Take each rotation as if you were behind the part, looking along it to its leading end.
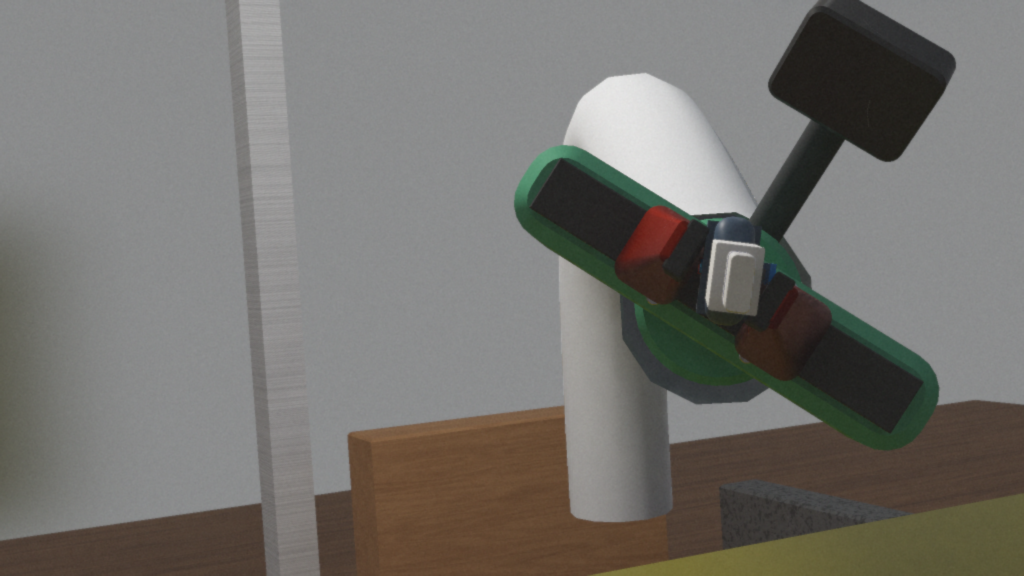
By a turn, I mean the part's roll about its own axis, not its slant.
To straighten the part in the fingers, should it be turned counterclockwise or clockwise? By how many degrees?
counterclockwise, 25 degrees

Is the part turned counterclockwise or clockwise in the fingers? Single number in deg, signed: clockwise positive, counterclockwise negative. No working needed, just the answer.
25

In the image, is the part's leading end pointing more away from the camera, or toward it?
toward
